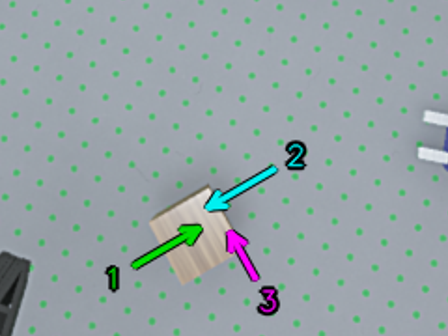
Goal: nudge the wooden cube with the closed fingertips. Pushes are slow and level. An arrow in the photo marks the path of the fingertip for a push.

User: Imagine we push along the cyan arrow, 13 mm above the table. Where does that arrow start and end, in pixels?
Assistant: From [273, 169] to [209, 207]

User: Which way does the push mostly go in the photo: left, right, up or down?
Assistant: left

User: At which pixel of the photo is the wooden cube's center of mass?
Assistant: [196, 231]

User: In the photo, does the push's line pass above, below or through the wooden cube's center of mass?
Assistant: Above it

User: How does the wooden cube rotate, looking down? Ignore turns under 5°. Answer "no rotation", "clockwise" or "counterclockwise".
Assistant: counterclockwise
